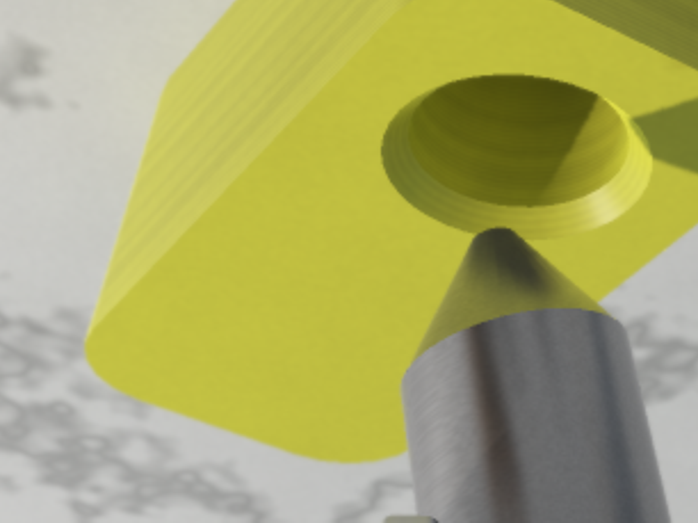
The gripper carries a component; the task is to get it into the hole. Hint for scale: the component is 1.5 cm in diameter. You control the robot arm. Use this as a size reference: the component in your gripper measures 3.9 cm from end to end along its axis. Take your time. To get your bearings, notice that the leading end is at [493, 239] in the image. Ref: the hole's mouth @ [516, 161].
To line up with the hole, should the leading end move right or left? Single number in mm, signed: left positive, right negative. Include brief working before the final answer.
Leading end at [493, 239], hole at [516, 161]
Gap along the axis ≈ 8.0 mm
Pushed straight in, it lands at [503, 141]
Its miss has a component of 15.1 px left
Scale that way ≈ 13.77 px/mm
Offset = 15.1 / 13.77 = 1.1 mm
So: -1.1
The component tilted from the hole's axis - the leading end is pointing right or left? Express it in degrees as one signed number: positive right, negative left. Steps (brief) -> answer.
Leading end at [493, 239]
10 mm back along its center line: [519, 381]
If it were straight, that would be at [478, 378]
The difference has a component of 40.5 px right
At about 15.62 px/mm, that's 40.5 / 15.62 = 2.6 mm
Its tail end leans asin(2.6 / 10) = 15° that way, so its leading end points left
So: -15
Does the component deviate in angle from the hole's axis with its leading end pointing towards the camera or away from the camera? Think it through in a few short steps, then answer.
If it were straight, the component would be seen about 57° from end-on
It's seen about 62° from end-on
Its tail end leans 62 - 57 = 5° away from the camera, so its leading end points towards the camera
So: towards
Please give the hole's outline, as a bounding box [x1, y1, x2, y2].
[405, 90, 628, 227]
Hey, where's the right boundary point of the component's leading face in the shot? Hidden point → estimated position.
[515, 235]
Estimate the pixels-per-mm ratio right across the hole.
13.7
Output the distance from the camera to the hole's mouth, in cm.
13.0 cm
